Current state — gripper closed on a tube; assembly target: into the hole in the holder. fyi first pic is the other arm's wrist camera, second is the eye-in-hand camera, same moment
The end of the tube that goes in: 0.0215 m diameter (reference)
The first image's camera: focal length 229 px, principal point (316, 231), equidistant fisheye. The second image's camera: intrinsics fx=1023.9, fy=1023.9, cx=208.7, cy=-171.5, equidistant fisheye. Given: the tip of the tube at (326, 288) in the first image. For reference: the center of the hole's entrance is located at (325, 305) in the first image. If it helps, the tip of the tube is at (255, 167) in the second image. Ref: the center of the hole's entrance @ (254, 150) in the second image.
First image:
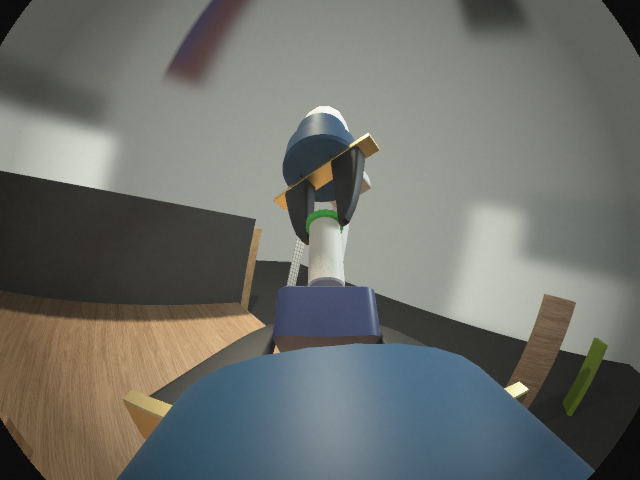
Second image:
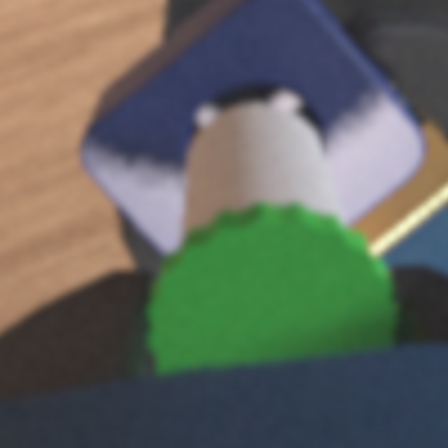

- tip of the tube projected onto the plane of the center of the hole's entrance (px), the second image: (253, 144)
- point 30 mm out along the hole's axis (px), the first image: (324, 261)
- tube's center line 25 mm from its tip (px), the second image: (262, 230)
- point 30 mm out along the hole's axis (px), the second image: (261, 218)
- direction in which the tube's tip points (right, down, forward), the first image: [0.00, 0.73, -0.69]
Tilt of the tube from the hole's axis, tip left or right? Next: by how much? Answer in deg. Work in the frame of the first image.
0°
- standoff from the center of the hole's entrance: 11 mm
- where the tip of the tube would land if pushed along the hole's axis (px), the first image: (326, 305)
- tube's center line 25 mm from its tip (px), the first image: (325, 253)
